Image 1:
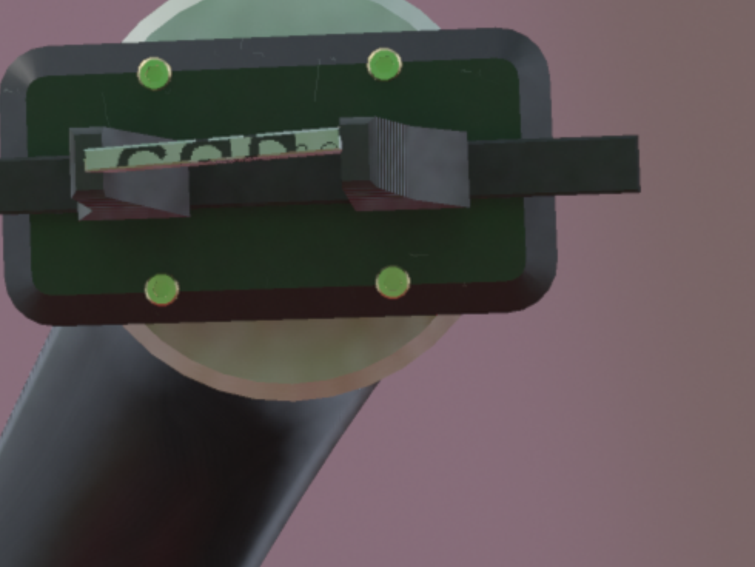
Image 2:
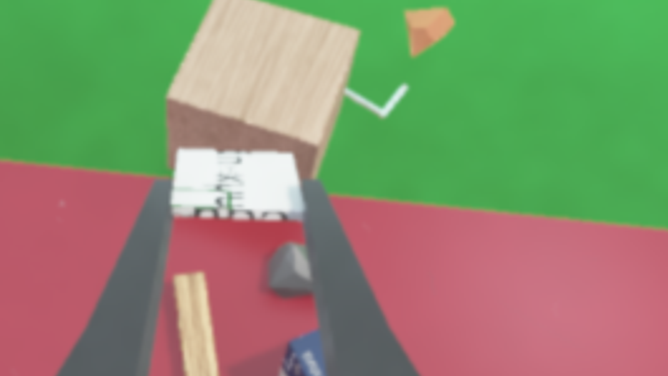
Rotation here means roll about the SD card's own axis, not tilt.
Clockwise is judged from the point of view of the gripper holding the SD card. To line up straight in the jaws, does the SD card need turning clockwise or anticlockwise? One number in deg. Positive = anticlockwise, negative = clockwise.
3
